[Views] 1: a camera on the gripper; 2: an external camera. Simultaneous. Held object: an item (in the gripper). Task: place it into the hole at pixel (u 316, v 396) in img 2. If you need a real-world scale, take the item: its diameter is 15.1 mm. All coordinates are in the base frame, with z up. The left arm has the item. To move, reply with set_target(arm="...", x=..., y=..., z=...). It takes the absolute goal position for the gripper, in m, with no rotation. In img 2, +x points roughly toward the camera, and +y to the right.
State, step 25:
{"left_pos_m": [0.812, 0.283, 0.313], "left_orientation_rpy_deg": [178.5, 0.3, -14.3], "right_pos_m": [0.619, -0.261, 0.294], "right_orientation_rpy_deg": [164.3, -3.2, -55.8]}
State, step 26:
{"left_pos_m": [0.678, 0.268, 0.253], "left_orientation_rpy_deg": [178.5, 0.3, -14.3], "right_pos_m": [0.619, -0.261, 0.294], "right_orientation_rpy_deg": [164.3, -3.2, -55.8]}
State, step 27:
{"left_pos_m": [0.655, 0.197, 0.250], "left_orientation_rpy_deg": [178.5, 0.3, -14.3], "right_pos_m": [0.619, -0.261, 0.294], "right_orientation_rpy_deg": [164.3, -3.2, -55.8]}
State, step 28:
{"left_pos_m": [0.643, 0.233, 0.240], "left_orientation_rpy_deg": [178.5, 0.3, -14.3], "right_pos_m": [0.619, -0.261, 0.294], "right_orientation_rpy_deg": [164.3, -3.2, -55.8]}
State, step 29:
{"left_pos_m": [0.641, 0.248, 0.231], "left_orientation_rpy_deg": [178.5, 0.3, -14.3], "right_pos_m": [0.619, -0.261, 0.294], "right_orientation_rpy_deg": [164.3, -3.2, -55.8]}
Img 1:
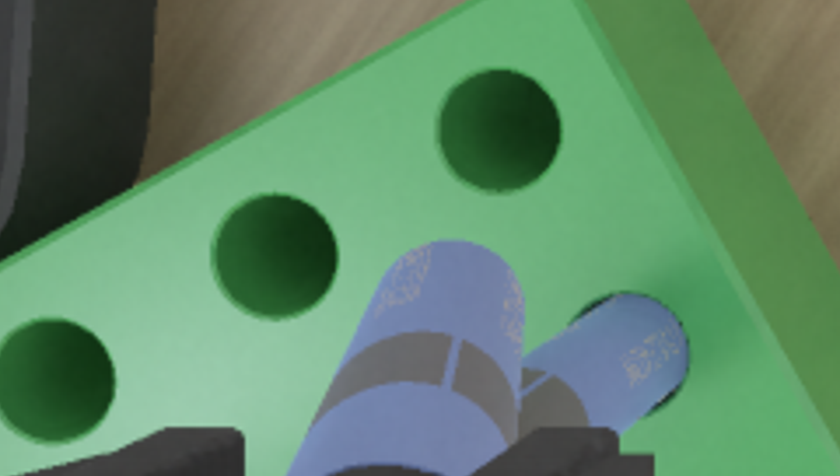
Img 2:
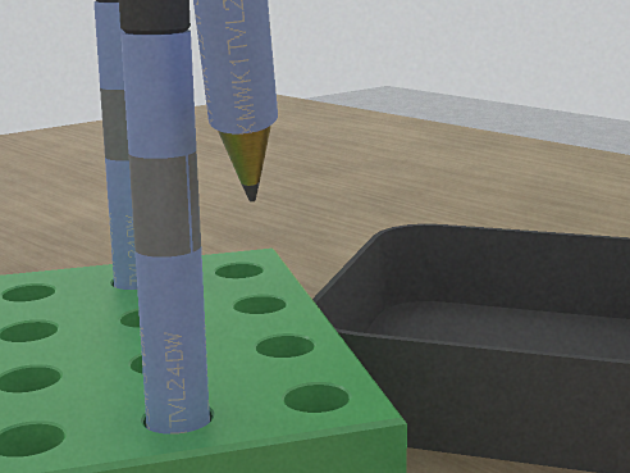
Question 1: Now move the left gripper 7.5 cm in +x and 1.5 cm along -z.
set_target(arm="left", x=0.716, y=0.248, z=0.216)
